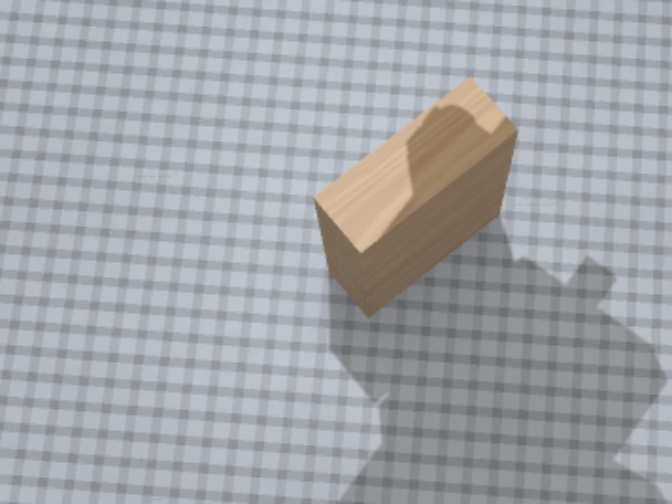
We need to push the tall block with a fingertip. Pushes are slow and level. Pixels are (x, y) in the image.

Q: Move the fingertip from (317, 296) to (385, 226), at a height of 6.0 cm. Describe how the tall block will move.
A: It slides along with almost no turn.
